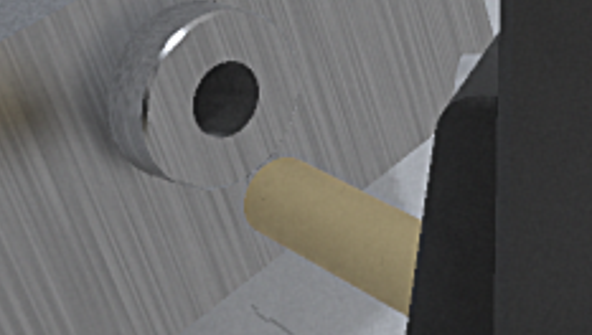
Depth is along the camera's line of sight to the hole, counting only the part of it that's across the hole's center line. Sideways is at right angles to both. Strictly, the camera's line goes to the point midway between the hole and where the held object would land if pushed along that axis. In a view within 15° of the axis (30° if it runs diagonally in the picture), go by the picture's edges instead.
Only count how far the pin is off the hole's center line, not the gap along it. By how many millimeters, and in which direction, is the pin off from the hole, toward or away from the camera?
2 mm toward the camera
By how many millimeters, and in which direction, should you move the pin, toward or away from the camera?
2 mm away from the camera
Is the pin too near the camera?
Yes
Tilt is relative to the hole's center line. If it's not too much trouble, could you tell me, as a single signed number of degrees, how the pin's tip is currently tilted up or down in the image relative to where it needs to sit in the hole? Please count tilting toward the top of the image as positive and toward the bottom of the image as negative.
+6°
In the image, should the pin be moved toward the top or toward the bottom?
Top
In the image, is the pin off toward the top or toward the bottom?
Bottom
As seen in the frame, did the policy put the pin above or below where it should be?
Below
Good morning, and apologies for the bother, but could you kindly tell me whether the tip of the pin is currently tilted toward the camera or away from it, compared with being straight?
Away
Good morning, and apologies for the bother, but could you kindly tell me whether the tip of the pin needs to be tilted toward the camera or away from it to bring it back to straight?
Toward
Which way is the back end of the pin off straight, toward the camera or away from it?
Toward the camera, by 4°.
